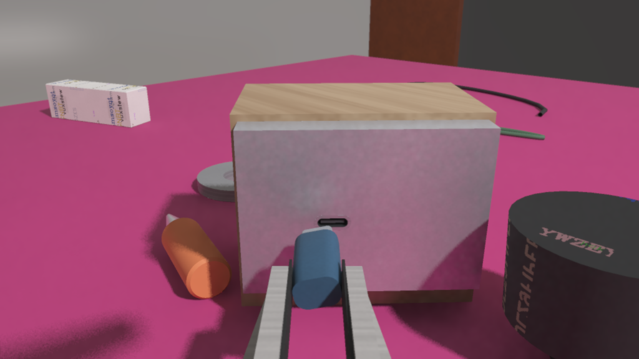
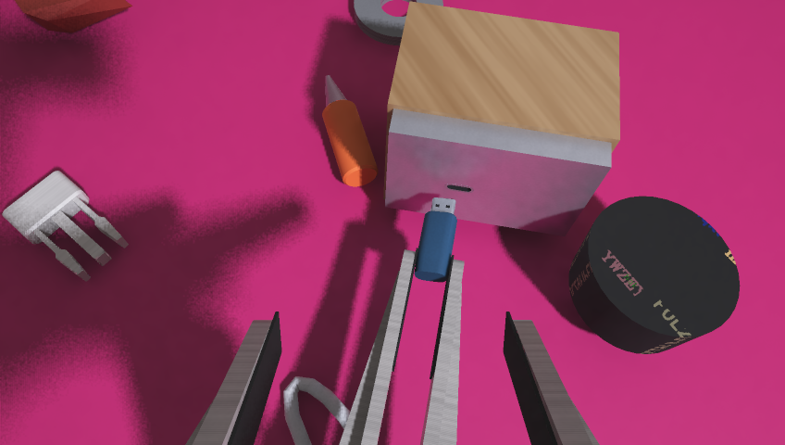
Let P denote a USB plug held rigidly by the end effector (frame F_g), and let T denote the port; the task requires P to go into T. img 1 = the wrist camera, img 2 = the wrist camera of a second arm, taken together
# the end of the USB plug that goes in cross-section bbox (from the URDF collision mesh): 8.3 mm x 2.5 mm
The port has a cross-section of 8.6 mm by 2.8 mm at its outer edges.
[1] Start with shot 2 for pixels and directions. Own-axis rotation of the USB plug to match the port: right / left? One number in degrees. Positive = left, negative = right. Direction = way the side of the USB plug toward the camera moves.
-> -11
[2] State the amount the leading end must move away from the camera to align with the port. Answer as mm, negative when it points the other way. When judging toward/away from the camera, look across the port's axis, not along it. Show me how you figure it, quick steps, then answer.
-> Shot 2: leading end at [444, 199], port at [459, 188]
Shot 1: leading end at [317, 231], port at [332, 222]
Let g be the gap along the axis, d the offset away from shot 2's camera, and s the offset to the right in shot 2
s ≈ -4.6 mm
In shot 2 it looks 4.6 mm out along the axis: 0.86 g + 0.52 d + 0.01 s = 4.6
In shot 1 it looks 1.8 mm out along the axis: 0.44 g + 0.9 d + 0.07 s = 1.8
Solving: g = 5.6 mm, d = -0.4 mm
Answer: +0.4
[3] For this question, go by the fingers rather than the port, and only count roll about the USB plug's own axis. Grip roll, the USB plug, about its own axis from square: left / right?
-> left
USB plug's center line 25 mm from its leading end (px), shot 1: [317, 281]
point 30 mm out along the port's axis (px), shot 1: [340, 280]
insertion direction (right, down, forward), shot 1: [-0.03, -0.36, 0.93]
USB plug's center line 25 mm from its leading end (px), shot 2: [432, 264]
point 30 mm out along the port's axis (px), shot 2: [448, 265]
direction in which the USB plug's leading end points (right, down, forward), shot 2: [0.20, -0.87, 0.45]
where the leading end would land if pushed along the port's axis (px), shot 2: [446, 185]
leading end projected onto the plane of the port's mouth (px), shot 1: [316, 222]
